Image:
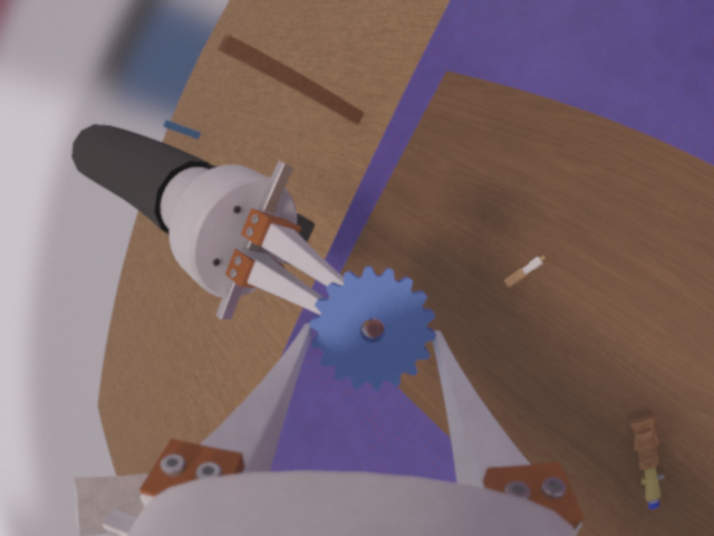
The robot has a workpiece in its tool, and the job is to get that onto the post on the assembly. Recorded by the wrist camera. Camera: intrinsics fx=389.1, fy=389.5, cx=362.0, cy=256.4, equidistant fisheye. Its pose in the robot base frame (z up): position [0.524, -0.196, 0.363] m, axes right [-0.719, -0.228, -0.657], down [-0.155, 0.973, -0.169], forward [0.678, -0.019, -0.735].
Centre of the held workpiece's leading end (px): x=372, y=326
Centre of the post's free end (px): x=374, y=329
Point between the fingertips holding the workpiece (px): x=372, y=333
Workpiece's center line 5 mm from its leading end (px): x=372, y=328
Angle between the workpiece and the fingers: 17°
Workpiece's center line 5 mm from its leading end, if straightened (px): x=370, y=328
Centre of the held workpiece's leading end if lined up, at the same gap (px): x=369, y=334
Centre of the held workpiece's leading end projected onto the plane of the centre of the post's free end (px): x=377, y=321
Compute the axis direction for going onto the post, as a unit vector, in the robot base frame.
[0.51, -0.07, -0.86]
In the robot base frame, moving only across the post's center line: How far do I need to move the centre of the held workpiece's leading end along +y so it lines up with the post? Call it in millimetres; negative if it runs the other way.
3.9
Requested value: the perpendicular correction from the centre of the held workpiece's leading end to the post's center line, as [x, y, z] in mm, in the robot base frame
[0.8, 3.9, 0.1]
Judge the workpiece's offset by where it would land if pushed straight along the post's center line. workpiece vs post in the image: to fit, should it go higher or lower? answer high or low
low
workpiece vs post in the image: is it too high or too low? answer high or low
high
